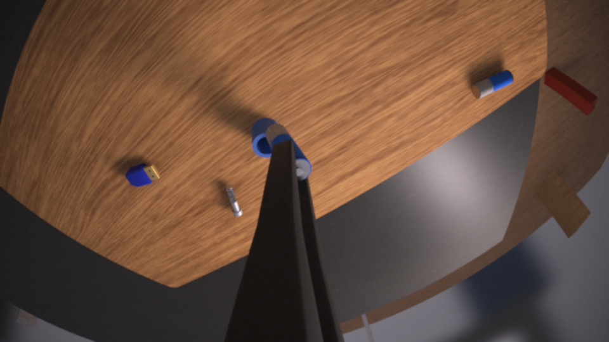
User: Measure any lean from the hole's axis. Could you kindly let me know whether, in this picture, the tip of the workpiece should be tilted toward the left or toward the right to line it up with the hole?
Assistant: The tip should be tilted toward the right.
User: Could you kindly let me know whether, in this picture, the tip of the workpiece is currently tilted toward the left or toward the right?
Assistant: The tip is tilted toward the left.
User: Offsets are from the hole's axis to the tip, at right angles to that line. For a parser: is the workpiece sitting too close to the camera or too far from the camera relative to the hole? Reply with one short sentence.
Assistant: It is too close to the camera.
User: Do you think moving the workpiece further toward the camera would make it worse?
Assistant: Yes
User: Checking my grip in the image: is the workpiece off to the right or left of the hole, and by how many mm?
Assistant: Right, 7 mm
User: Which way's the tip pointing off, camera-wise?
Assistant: Away from the camera.
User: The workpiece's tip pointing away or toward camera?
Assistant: away
